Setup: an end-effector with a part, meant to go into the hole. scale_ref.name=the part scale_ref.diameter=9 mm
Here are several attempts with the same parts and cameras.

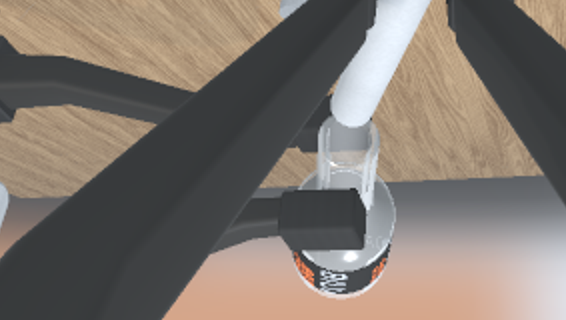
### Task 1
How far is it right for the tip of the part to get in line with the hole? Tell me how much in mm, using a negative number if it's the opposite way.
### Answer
0
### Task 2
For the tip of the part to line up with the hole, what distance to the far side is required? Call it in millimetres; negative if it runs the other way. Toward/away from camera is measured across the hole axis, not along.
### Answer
-2
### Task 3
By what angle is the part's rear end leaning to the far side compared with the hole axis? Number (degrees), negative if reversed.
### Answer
-6
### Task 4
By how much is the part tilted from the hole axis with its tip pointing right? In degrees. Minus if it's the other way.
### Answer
-8
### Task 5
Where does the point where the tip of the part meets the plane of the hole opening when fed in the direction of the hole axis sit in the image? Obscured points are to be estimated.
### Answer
(350, 129)

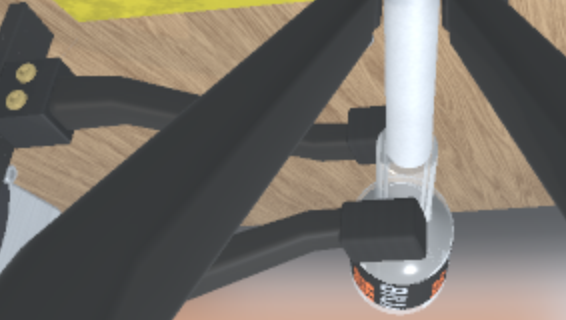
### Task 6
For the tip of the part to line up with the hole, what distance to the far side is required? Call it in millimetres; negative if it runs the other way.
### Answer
6
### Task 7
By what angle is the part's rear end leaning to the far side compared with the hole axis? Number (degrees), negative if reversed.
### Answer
1
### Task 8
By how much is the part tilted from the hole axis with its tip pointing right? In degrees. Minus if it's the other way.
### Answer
2
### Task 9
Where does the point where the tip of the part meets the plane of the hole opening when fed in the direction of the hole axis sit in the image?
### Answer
(406, 174)

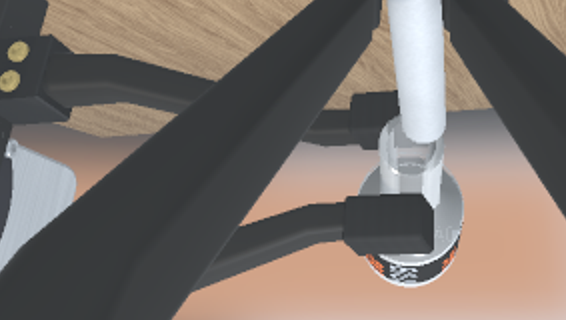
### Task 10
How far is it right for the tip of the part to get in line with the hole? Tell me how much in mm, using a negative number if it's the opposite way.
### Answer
-2
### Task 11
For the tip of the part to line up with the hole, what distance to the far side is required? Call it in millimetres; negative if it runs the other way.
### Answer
-4
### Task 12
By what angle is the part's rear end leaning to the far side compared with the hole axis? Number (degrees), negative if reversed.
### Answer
2
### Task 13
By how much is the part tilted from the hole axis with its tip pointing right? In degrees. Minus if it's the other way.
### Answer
3
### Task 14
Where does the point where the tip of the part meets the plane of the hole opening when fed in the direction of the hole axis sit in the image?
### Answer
(423, 124)

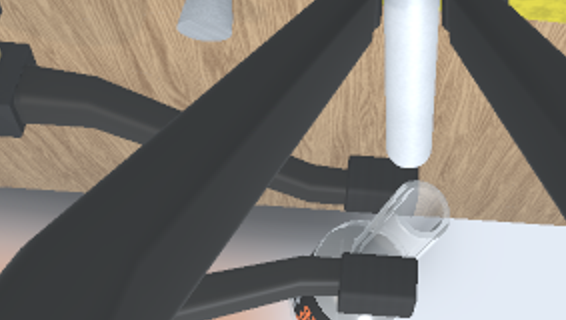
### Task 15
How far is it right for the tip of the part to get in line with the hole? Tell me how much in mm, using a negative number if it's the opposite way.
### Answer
11
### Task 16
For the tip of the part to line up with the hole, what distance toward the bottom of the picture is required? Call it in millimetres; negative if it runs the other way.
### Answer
3
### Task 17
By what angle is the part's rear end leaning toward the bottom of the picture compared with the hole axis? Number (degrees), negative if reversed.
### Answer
-2
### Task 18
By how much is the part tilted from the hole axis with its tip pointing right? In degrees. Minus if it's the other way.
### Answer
19
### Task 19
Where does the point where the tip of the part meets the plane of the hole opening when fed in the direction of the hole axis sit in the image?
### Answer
(374, 190)

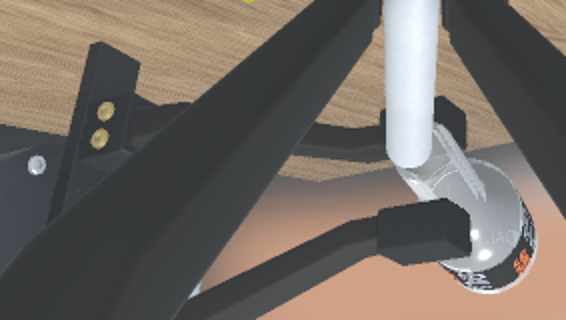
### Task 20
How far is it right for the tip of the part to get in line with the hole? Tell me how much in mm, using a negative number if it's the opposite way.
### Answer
1
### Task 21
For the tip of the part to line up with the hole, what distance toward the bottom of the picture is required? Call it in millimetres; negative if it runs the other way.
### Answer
-2
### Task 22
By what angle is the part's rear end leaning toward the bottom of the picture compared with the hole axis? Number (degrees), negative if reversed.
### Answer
-7
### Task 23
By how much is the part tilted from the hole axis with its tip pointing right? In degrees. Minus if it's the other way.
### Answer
-16
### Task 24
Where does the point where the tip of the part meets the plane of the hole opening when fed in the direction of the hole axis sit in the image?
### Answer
(418, 160)

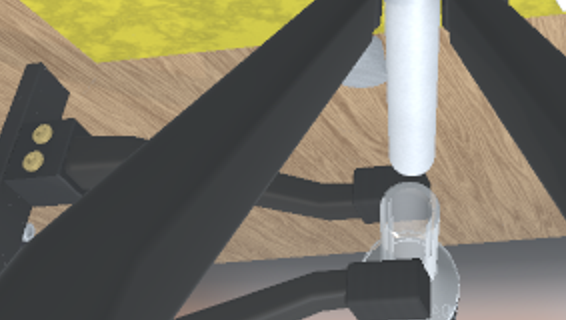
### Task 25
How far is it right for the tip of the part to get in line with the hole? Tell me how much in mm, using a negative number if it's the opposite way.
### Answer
0
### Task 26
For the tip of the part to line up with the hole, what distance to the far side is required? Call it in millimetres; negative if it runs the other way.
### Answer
1
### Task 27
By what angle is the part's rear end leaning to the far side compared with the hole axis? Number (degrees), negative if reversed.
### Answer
2
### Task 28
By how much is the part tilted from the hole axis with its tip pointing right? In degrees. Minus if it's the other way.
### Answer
1
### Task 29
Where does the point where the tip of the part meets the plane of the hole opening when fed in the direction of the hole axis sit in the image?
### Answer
(410, 215)

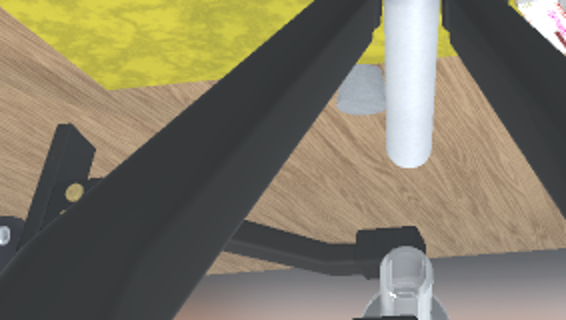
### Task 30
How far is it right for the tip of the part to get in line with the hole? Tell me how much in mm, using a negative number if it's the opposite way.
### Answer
0
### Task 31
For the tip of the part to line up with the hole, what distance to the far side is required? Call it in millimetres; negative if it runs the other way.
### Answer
0
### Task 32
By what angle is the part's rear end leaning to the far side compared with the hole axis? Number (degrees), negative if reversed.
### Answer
0
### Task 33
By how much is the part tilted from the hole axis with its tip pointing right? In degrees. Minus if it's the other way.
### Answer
0
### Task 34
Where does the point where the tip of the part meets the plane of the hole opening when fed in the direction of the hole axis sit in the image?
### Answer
(406, 272)
